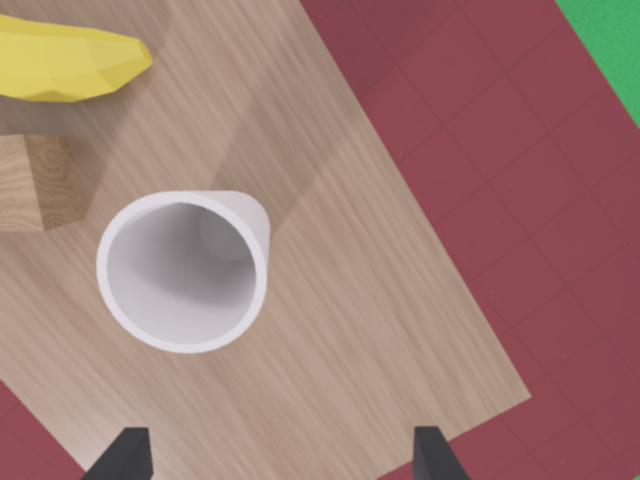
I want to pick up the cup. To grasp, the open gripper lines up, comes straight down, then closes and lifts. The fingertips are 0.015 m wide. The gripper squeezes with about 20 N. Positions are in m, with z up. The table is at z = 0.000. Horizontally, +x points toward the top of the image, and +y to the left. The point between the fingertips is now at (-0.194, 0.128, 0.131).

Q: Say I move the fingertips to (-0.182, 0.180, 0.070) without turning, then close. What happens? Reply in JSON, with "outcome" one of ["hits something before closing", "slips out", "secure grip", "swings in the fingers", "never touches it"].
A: {"outcome": "hits something before closing"}

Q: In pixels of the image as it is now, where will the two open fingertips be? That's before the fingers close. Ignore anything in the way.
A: (82, 316) and (252, 315)

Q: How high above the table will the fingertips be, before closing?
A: 0.070 m

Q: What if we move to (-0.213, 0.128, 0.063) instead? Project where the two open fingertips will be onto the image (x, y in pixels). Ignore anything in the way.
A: (218, 372) and (375, 372)

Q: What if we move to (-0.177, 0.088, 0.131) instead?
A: (301, 393) and (573, 392)
